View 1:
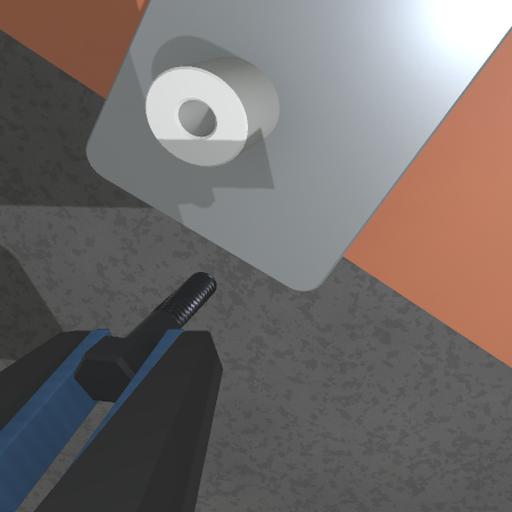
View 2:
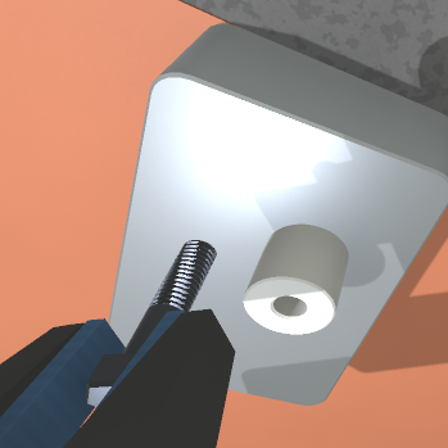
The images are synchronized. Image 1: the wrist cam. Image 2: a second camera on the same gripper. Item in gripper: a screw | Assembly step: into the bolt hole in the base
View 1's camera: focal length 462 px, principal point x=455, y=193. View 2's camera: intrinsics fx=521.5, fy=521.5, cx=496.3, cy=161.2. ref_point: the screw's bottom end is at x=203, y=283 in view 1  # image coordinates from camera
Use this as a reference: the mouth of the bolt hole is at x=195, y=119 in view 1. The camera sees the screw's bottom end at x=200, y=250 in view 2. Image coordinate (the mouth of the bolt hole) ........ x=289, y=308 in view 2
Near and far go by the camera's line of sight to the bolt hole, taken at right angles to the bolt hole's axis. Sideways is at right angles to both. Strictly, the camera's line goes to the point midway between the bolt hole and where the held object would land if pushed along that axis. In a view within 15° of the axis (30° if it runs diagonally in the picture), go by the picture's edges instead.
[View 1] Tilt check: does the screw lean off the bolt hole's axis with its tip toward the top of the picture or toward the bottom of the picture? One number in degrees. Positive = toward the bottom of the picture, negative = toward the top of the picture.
2
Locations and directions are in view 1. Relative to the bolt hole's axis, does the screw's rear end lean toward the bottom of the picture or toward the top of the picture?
Up
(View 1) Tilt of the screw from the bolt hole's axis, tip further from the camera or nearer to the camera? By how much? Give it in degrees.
1 degree further
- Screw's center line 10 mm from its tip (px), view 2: x=172, y=303
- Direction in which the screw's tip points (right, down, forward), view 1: [0.03, -0.35, 0.94]
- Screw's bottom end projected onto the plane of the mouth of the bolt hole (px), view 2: x=223, y=208
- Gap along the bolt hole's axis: 10 mm
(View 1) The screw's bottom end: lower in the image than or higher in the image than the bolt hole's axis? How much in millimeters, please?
23 mm lower
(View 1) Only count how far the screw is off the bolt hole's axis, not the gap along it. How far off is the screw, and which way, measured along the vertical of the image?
23 mm toward the bottom
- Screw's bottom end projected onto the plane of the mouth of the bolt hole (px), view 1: x=230, y=255
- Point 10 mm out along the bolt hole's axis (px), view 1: x=159, y=134
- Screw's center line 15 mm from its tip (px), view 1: x=149, y=337
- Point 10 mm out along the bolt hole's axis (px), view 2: x=275, y=352
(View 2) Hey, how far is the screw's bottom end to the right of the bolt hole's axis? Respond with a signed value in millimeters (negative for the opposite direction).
-17
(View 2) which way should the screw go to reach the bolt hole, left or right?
right
